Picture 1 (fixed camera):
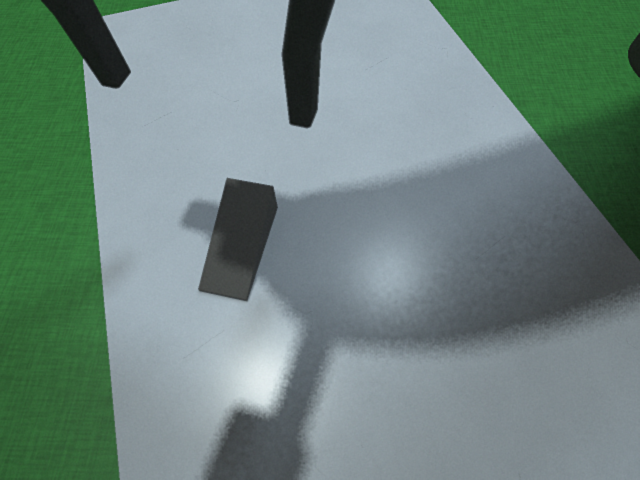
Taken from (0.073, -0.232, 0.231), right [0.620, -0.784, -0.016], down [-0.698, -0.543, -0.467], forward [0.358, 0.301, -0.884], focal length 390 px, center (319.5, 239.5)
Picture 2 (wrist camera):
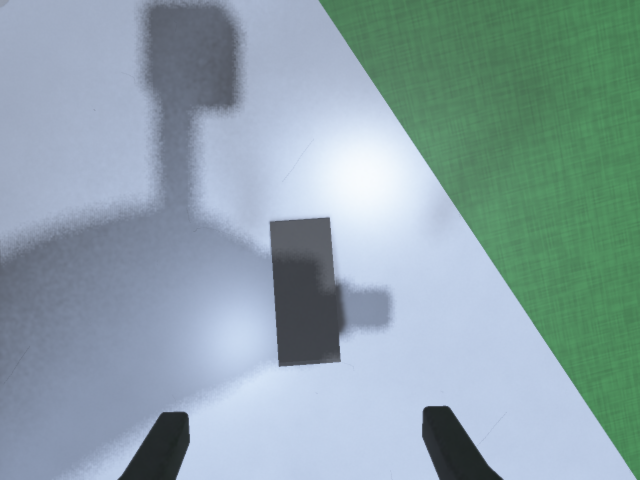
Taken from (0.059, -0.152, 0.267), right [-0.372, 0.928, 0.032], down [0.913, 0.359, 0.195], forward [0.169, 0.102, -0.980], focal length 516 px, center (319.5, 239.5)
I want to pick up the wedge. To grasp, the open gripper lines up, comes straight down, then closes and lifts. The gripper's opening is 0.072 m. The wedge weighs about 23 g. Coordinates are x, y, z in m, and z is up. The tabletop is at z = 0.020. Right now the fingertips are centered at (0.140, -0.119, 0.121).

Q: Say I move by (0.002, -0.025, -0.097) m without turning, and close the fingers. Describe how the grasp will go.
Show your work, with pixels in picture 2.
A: Open fingertips: (182, 305) and (329, 303)
Their height above the table: 0.004 m
Way in: a finger hits the wedge at (338, 325).
Answer: A finger hits the wedge on the way in.
